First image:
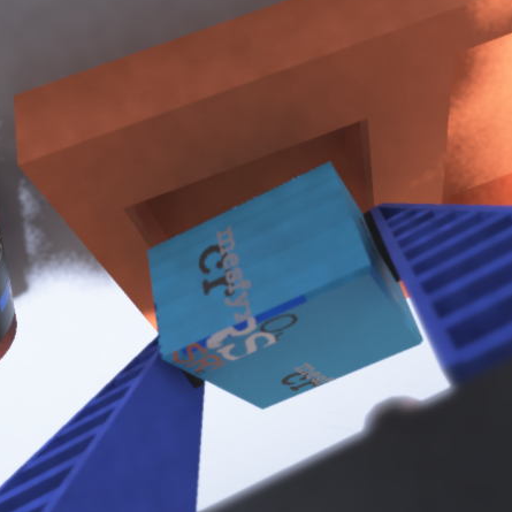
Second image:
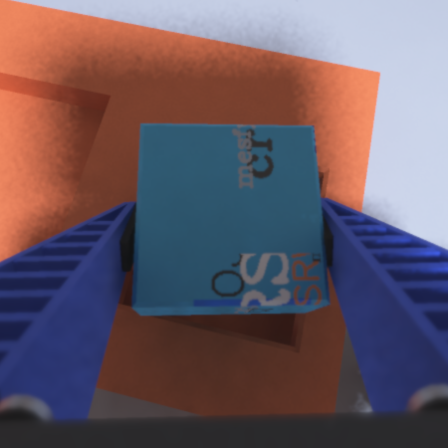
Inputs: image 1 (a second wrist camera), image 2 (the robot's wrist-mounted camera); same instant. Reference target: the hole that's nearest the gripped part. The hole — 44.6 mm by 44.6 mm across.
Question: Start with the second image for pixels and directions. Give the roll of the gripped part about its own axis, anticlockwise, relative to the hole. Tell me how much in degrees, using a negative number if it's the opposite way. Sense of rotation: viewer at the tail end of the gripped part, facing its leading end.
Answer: +14.3
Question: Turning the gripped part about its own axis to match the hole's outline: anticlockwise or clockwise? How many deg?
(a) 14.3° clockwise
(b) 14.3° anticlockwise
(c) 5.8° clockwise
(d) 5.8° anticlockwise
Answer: a
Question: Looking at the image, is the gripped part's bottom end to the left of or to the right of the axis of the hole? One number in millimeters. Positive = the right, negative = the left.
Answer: -0.2
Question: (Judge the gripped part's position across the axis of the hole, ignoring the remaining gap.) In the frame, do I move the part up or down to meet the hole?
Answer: up
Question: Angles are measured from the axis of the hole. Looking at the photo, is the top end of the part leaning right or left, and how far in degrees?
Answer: Right, 4.6°
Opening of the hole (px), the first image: (271, 232)
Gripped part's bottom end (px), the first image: (277, 248)
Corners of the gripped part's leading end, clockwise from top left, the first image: (153, 246), (325, 162), (380, 249), (240, 312)
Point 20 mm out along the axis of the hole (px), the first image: (302, 312)
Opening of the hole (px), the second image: (223, 233)
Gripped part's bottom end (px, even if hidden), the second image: (222, 233)
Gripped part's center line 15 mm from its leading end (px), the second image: (227, 218)
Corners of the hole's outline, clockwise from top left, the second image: (163, 136), (325, 171), (295, 346), (112, 301)
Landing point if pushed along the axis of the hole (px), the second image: (222, 238)
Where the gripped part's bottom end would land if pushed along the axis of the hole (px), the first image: (269, 229)
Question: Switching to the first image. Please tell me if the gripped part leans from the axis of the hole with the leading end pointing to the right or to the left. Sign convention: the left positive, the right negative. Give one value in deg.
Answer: -4.7
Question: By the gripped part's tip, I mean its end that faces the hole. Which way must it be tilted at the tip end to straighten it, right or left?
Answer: left
